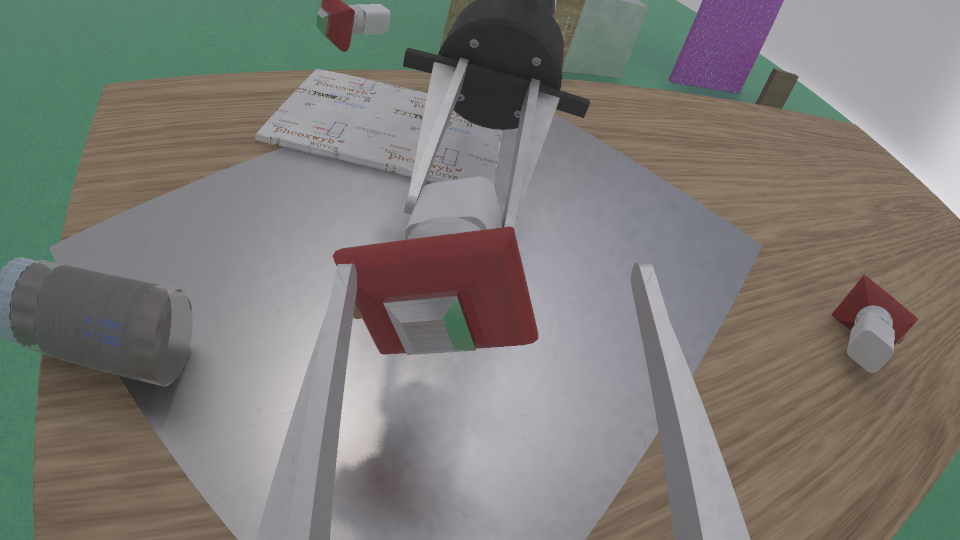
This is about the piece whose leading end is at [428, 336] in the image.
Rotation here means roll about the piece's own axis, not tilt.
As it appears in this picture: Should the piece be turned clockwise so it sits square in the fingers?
yes
